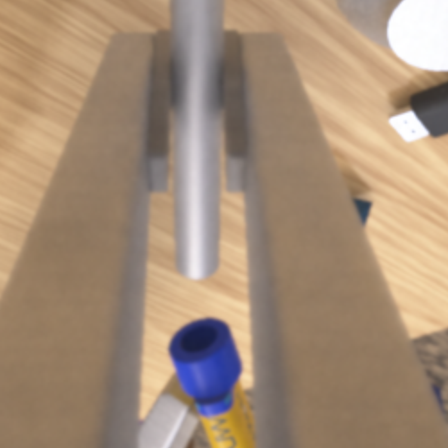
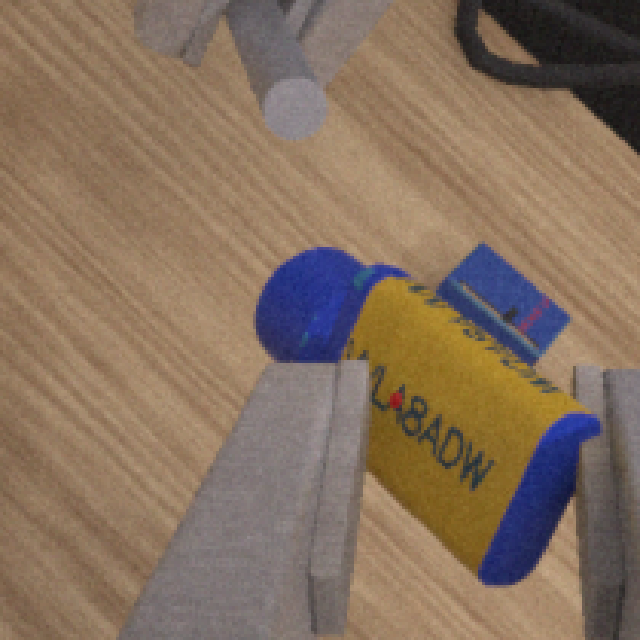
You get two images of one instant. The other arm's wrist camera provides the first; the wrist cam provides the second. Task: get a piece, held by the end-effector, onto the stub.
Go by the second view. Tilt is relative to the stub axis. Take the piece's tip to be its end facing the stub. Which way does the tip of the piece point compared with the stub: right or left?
Left
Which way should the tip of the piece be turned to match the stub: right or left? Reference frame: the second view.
Right
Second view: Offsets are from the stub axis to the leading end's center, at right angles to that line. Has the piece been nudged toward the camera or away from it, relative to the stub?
Away from it
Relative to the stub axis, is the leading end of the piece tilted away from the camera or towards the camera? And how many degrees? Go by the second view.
towards, 6°
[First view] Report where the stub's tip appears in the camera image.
(197, 263)
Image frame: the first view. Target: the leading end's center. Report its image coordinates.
(198, 338)
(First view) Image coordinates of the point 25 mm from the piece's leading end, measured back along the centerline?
(237, 442)
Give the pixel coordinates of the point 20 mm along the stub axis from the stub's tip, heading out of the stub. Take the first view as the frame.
(197, 354)
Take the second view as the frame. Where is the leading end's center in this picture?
(310, 305)
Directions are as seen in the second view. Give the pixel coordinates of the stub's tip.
(295, 109)
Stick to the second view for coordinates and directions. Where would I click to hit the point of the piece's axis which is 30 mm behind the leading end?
(506, 473)
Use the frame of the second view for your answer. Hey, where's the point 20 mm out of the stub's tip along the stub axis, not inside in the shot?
(334, 195)
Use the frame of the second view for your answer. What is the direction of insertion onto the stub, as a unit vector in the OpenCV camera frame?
[-0.27, -0.60, 0.75]
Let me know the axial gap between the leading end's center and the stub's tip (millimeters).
25.9 mm
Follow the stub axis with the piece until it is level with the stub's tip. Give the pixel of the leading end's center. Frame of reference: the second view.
(265, 181)
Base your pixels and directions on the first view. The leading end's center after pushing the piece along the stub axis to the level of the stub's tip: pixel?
(199, 226)
